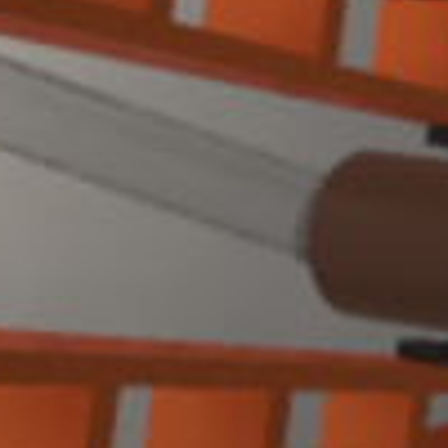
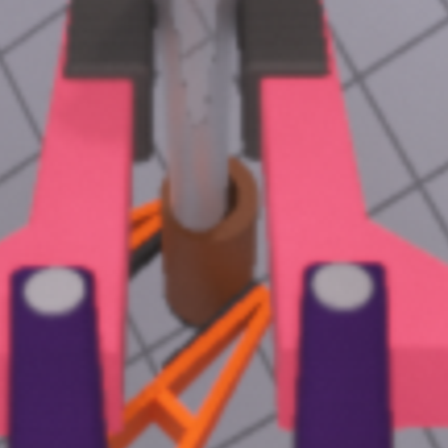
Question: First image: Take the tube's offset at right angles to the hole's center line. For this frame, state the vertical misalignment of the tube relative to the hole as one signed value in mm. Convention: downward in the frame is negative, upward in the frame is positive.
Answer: +0.7 mm
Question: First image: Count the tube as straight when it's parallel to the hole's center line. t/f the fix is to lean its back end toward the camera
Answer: false
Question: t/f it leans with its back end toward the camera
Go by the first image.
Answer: true
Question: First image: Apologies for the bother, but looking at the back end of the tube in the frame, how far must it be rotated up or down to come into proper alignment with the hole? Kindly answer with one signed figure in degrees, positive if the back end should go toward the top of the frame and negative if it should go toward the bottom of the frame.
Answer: -11°
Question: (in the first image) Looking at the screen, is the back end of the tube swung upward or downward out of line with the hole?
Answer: upward
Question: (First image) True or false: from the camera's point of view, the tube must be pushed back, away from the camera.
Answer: True
